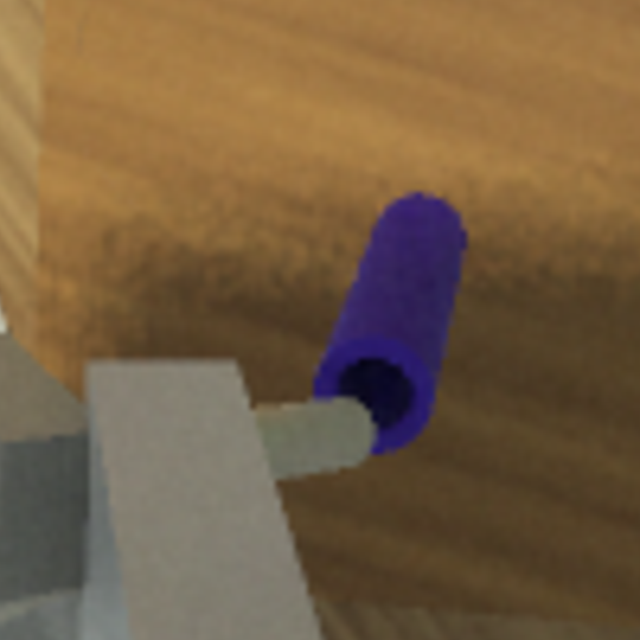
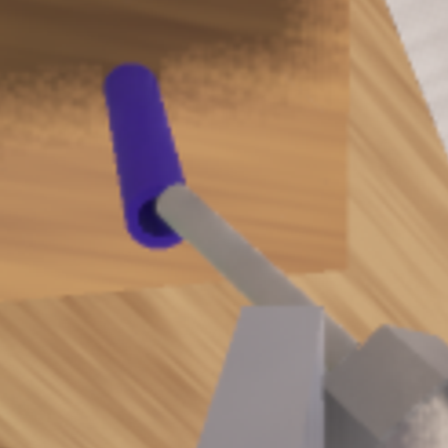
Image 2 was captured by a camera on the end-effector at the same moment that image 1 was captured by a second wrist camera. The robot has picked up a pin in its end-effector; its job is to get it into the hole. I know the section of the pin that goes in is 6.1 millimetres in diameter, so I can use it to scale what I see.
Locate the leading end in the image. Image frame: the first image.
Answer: (343, 432)
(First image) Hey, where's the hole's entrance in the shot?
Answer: (373, 395)
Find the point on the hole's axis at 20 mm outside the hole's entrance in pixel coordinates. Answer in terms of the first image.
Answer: (352, 462)
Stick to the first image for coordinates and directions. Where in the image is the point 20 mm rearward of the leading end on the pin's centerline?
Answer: (227, 449)
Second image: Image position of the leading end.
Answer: (174, 201)
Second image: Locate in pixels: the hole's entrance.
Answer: (159, 218)
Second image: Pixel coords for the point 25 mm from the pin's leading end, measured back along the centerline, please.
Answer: (262, 283)
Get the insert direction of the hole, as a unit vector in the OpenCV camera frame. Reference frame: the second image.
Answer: [-0.25, -0.39, 0.89]
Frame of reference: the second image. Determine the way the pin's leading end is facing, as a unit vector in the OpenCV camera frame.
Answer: [-0.60, -0.46, 0.65]
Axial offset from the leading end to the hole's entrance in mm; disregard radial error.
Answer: 1.4 mm
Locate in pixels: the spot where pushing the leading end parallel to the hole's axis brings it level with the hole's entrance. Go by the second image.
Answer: (173, 198)
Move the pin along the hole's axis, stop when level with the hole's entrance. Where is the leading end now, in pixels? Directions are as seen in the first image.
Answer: (345, 427)
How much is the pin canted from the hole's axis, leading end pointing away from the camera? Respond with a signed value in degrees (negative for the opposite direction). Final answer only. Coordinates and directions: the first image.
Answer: +4
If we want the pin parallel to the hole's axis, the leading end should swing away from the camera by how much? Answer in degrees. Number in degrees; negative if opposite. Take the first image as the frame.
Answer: -4
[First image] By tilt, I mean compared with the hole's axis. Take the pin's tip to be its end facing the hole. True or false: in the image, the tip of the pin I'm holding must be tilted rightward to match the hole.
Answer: False
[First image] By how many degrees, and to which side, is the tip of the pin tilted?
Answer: 25° to the right
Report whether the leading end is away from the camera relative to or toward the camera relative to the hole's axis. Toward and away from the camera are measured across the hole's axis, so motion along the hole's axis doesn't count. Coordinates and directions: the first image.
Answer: Away
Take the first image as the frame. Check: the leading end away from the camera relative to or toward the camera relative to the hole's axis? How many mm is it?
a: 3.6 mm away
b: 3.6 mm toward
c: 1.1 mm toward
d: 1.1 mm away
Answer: a
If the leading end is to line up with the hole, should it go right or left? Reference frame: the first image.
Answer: Right
